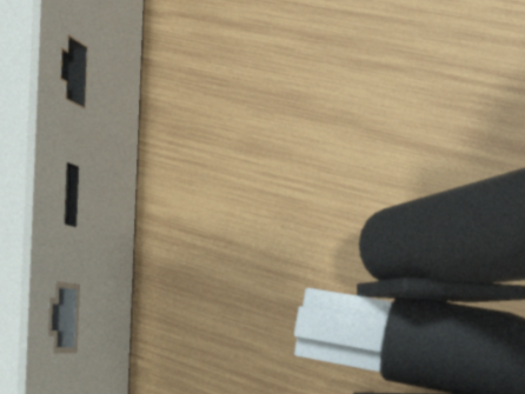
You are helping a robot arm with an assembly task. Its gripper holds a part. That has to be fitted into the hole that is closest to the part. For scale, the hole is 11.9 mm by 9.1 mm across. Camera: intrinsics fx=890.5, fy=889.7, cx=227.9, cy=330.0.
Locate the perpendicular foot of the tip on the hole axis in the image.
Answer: [315, 325]

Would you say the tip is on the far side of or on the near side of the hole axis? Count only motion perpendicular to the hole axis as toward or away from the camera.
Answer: near side

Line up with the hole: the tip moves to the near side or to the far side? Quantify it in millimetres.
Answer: far side, 7 mm

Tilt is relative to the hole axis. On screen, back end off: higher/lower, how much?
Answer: Lower, 8°

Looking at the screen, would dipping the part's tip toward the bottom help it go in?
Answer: Yes

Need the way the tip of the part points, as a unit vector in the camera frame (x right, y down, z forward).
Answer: [-0.92, -0.17, 0.36]

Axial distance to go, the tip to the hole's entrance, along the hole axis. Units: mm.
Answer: 51 mm

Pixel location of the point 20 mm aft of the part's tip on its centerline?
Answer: [420, 342]

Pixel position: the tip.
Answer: [304, 322]

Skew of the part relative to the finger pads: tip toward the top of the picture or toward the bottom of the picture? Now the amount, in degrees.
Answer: up, 8 degrees

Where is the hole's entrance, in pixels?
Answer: [66, 318]

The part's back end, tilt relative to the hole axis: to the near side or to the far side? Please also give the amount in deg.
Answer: near side, 1 degree

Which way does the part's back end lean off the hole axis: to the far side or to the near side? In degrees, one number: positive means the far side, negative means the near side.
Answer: -1

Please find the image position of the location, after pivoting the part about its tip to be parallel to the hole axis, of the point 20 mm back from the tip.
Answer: [422, 325]

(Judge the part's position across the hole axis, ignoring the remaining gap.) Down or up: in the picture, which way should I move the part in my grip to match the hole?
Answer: down
